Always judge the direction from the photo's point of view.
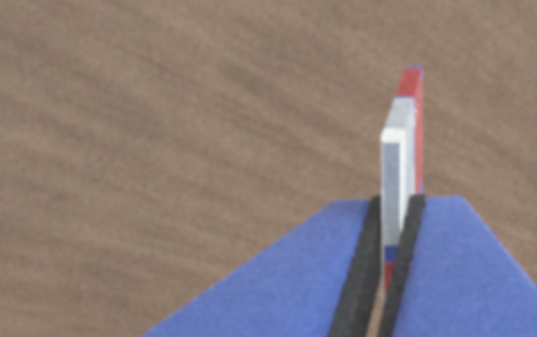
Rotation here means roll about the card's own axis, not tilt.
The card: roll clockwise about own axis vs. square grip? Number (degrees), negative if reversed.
3
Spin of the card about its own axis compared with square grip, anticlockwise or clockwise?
Clockwise
